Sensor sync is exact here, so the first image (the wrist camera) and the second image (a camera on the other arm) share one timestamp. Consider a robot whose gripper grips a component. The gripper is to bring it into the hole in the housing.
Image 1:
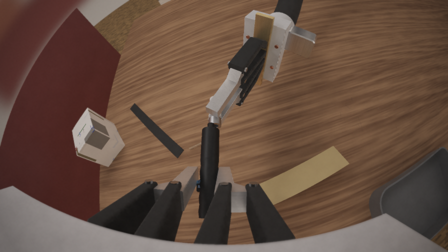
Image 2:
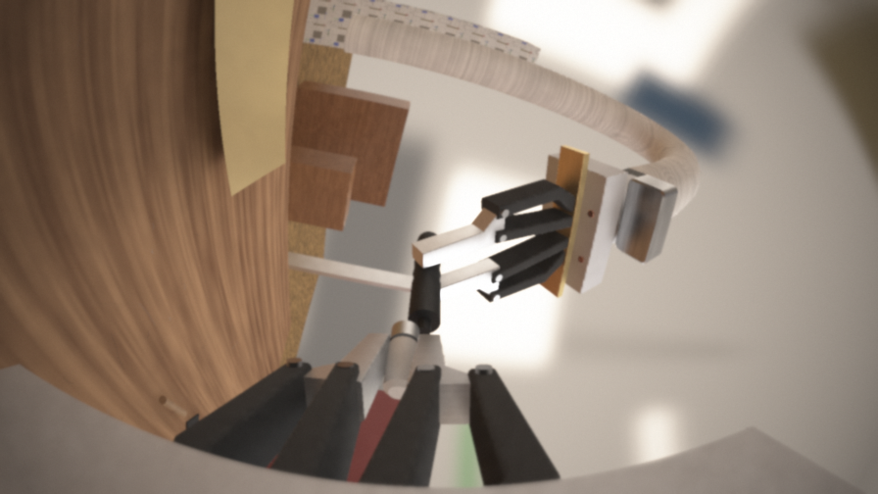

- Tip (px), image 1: (211, 124)
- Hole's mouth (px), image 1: (214, 126)
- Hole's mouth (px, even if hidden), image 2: (405, 330)
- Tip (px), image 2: (423, 332)
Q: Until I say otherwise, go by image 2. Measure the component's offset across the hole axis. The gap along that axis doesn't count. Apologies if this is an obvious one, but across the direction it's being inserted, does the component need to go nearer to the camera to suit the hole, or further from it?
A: nearer
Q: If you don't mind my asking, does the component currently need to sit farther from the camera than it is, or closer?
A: closer
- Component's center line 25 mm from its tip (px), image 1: (209, 151)
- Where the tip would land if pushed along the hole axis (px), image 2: (423, 335)
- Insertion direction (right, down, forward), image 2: [0.01, 0.50, -0.87]
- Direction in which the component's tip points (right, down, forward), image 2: [0.01, 0.50, -0.87]
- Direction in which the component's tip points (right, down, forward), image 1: [0.00, -0.87, 0.49]
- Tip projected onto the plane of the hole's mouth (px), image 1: (211, 122)
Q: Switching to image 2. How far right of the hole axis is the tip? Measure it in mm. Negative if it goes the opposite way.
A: 7.5
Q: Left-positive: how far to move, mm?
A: 7.5 mm
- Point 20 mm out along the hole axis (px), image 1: (214, 147)
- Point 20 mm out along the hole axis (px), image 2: (409, 300)
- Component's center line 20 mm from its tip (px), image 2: (425, 301)
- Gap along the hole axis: 2.0 mm
